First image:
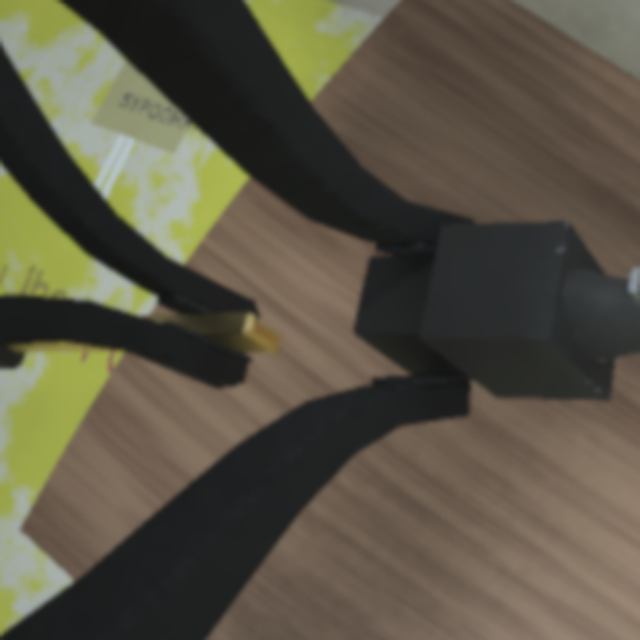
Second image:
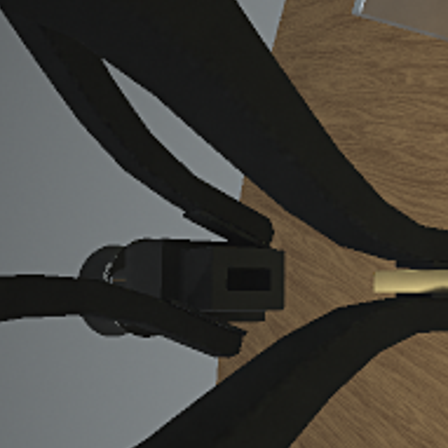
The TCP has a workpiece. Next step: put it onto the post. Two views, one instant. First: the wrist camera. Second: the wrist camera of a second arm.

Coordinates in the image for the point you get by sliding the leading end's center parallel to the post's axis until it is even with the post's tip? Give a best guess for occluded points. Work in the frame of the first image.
(233, 318)
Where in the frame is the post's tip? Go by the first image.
(266, 333)
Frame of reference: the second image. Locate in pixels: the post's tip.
(390, 282)
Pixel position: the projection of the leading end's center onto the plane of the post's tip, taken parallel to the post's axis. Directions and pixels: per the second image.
(353, 276)
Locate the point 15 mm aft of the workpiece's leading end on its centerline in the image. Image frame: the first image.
(501, 316)
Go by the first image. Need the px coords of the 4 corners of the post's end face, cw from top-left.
(252, 314), (284, 334), (280, 352), (248, 332)
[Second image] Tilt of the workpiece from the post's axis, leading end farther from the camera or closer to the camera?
closer
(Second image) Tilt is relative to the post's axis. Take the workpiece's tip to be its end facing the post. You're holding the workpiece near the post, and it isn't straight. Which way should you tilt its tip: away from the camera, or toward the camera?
away
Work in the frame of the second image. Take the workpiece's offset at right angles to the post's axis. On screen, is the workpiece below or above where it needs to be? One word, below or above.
above
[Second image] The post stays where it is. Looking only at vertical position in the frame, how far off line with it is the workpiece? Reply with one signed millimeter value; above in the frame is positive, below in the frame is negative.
+0.9 mm
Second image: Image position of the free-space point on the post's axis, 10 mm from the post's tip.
(345, 283)
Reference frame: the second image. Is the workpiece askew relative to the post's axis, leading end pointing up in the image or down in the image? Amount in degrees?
1° up
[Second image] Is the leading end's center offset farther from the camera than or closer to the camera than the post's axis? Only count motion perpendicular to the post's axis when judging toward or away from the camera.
closer
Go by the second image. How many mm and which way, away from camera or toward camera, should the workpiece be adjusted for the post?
7.3 mm away from the camera.
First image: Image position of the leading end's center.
(388, 316)
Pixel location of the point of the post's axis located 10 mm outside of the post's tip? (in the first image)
(322, 333)
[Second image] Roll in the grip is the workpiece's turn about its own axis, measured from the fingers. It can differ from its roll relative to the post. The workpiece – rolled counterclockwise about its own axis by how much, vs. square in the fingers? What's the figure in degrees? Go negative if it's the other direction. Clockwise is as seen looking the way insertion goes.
-20
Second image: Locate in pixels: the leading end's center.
(249, 279)
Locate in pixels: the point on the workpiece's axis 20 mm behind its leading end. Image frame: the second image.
(190, 284)
